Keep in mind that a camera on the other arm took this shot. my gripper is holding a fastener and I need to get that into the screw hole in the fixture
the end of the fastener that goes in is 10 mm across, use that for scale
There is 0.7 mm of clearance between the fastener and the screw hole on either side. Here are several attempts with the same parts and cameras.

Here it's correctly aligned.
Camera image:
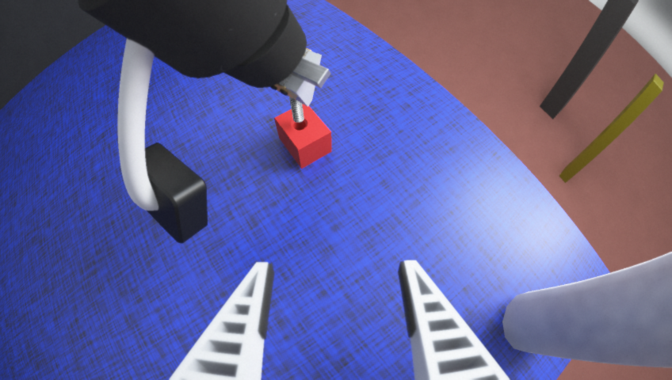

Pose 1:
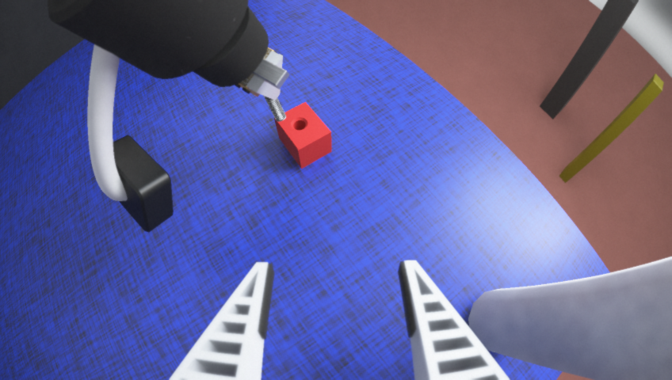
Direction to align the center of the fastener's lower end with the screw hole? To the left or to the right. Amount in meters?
right, 0.015 m

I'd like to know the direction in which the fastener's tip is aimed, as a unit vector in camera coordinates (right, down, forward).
[0.26, 0.61, 0.75]

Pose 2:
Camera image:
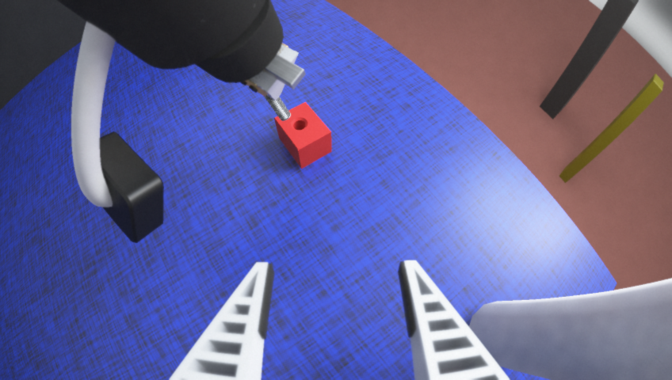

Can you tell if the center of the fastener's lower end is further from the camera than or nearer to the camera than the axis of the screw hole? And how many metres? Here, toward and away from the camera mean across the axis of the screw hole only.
nearer, 0.011 m

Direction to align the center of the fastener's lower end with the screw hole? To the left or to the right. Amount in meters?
right, 0.010 m

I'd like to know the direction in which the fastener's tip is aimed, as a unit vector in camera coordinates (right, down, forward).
[0.35, 0.51, 0.79]

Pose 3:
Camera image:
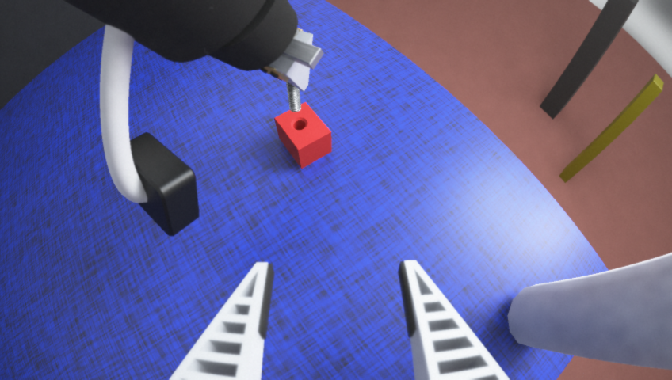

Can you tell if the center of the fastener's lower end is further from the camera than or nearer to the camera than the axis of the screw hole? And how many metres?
nearer, 0.001 m

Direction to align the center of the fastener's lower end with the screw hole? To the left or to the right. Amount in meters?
right, 0.001 m

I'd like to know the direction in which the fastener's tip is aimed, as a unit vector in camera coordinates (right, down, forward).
[-0.01, 0.53, 0.85]

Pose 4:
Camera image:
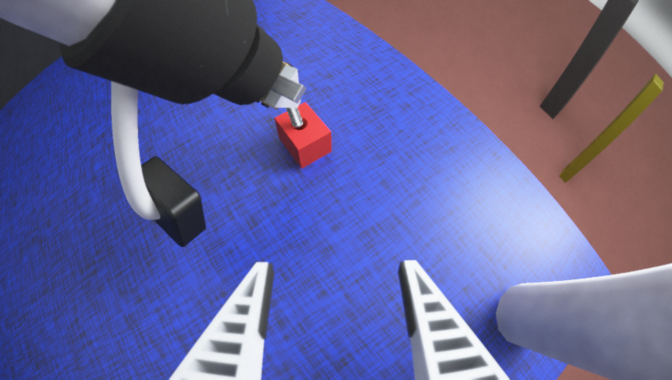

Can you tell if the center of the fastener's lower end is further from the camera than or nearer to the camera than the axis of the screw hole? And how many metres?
nearer, 0.001 m

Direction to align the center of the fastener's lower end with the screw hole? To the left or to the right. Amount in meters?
right, 0.001 m

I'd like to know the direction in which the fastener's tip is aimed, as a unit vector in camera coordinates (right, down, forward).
[0.18, 0.54, 0.82]

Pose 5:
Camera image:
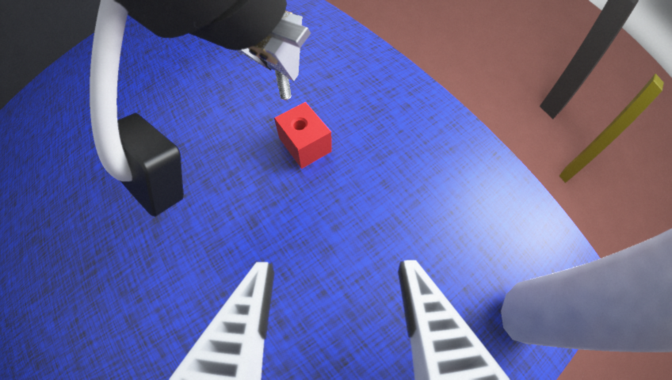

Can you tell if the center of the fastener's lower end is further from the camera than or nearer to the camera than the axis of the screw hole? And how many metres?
further, 0.011 m

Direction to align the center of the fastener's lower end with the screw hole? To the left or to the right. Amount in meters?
right, 0.008 m

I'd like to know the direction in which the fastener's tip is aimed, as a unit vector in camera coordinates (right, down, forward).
[0.00, 0.44, 0.90]

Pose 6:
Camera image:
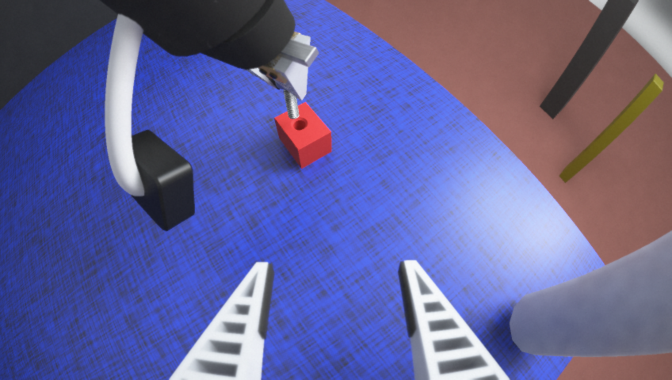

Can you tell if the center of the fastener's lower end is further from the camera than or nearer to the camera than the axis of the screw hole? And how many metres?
further, 0.001 m

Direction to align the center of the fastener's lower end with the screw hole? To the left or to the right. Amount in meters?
right, 0.004 m

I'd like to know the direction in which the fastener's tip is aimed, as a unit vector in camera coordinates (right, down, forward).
[0.02, 0.50, 0.87]

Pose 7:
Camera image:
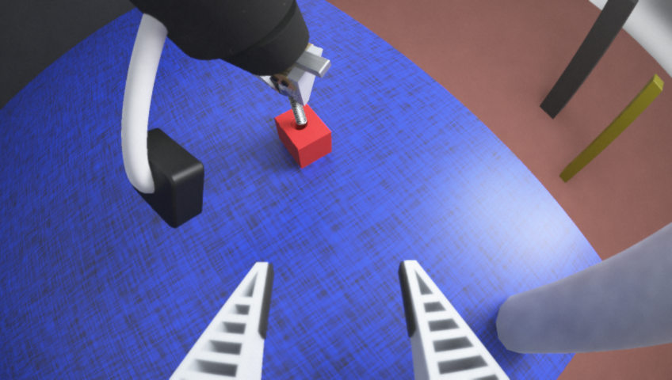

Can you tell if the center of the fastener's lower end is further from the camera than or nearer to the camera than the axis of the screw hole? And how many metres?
0.000 m

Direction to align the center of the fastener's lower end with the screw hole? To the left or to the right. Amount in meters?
left, 0.002 m

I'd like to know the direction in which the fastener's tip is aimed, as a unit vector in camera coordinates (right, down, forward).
[0.13, 0.53, 0.84]
